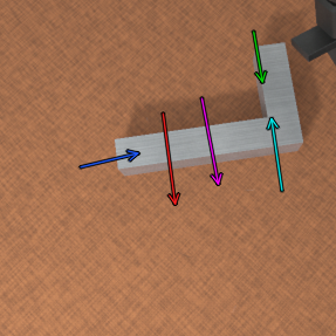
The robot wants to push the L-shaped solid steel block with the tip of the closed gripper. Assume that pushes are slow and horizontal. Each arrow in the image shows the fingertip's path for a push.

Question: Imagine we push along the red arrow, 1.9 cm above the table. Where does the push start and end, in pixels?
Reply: From (163, 113) to (175, 203)

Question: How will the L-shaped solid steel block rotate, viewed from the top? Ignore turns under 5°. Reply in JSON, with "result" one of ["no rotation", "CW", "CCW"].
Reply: {"result": "CCW"}
